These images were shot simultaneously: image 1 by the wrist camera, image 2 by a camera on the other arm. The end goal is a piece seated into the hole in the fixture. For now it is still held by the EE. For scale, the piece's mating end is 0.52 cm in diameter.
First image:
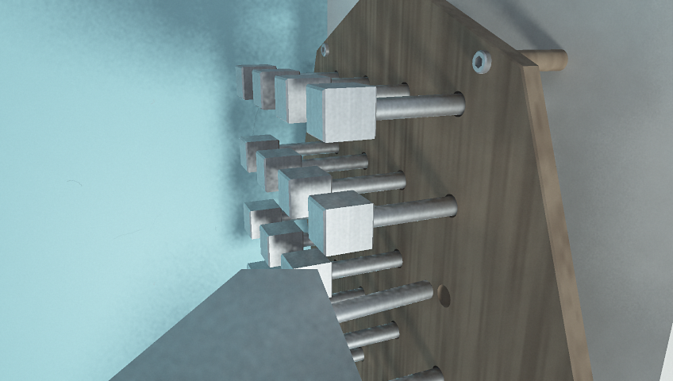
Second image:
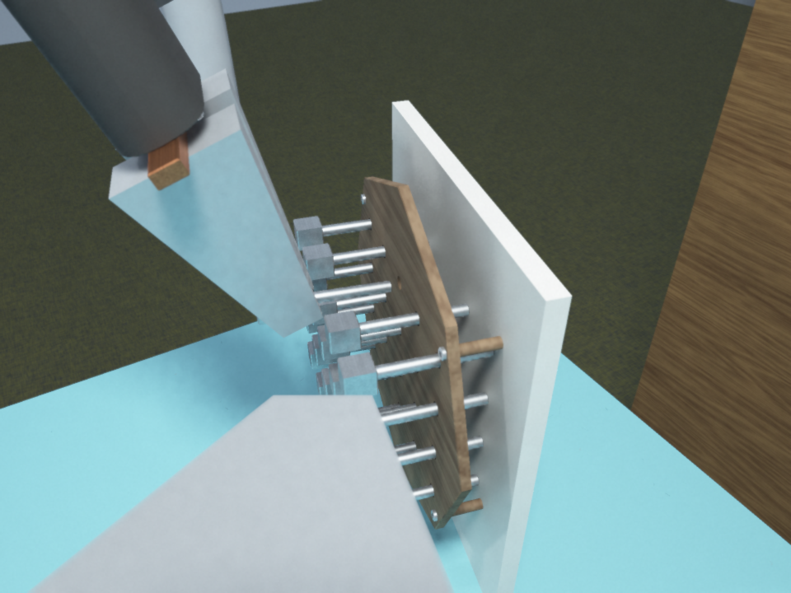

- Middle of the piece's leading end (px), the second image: [390, 286]
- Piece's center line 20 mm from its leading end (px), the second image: [346, 292]
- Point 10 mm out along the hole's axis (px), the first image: [412, 303]
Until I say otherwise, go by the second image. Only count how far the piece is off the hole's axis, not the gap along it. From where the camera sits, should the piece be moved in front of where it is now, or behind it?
in front
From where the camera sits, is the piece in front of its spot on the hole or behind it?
behind
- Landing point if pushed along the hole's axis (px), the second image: [398, 284]
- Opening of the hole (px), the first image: [443, 296]
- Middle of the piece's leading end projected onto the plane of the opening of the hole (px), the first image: [439, 286]
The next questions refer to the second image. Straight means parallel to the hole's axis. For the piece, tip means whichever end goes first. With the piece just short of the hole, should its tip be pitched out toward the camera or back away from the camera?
Out toward the camera
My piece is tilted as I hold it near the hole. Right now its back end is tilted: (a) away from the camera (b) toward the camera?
b
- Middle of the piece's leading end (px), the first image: [428, 288]
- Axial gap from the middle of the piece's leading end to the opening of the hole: 4 mm
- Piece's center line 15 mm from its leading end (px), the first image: [381, 301]
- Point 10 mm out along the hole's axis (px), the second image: [377, 286]
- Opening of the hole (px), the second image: [399, 282]
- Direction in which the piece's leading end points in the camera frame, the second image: [0.95, -0.15, 0.26]
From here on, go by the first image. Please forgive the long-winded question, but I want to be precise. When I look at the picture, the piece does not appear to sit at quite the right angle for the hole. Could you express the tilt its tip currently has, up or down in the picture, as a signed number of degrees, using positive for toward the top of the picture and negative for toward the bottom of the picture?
+2°
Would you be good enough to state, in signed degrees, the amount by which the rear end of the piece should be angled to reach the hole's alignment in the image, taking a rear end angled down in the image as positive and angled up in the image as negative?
-2°
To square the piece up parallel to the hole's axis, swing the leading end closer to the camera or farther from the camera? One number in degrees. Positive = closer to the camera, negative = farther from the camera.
+1
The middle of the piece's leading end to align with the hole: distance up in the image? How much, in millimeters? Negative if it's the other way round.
-3
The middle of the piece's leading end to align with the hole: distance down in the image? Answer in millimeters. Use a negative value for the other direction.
+3
